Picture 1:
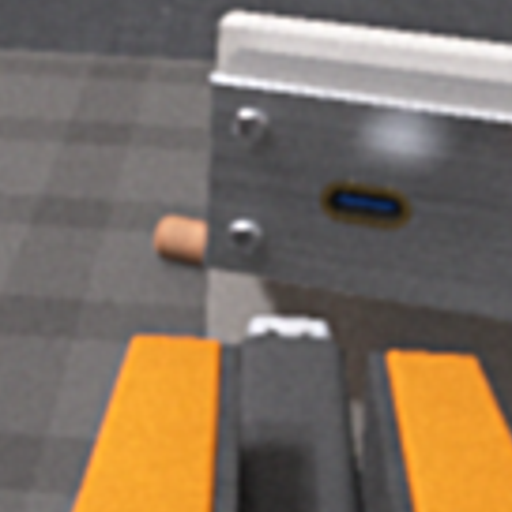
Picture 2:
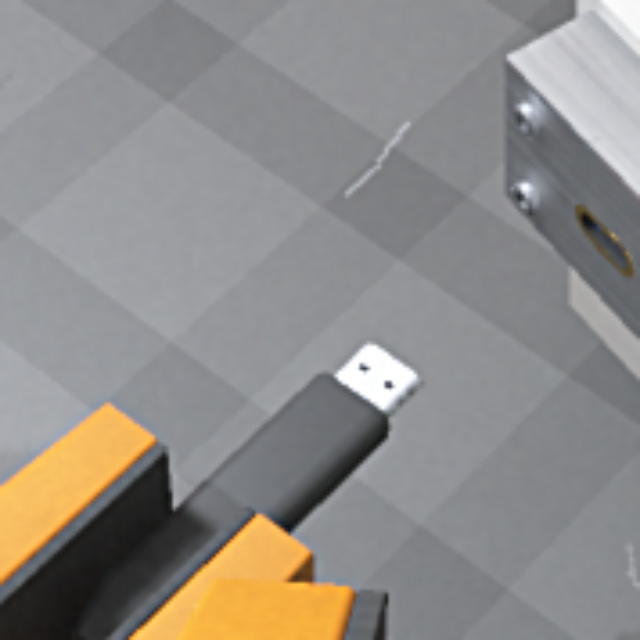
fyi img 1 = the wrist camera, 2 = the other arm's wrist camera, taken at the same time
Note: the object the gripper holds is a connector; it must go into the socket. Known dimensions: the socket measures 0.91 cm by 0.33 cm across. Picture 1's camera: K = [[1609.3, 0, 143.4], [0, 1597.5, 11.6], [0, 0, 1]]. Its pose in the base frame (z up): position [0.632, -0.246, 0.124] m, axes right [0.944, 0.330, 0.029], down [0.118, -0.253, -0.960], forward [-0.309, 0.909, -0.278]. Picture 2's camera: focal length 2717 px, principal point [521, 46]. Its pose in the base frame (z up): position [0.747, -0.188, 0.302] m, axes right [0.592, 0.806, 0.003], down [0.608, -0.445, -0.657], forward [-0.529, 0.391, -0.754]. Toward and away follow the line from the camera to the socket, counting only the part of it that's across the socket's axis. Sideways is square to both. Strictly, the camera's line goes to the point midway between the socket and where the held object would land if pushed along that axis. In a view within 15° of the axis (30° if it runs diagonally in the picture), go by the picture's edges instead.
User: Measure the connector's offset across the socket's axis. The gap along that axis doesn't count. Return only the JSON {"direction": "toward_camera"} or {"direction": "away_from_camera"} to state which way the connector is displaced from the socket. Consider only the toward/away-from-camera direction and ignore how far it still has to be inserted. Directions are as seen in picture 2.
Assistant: {"direction": "away_from_camera"}

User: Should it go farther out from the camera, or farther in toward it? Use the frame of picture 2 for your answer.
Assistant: Farther in toward the camera, 4 mm.

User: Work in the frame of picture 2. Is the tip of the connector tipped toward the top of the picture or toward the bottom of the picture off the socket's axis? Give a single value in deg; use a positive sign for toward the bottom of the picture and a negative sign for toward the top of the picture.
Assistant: -12

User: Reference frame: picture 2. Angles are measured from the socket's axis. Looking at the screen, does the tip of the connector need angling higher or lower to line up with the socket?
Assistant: Lower

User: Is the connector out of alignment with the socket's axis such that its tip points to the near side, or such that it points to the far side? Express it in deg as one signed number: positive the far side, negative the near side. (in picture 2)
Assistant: 10
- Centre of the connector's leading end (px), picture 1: [288, 329]
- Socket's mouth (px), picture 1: [365, 205]
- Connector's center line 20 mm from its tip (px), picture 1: [293, 418]
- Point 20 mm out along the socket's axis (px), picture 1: [327, 271]
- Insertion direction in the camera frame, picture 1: [0.33, -0.25, 0.91]
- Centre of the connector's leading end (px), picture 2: [395, 364]
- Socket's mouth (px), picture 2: [604, 240]
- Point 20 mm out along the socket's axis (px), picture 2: [464, 324]
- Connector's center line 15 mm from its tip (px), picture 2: [307, 449]
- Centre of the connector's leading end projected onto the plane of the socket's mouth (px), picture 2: [592, 247]
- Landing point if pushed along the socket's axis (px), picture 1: [346, 229]
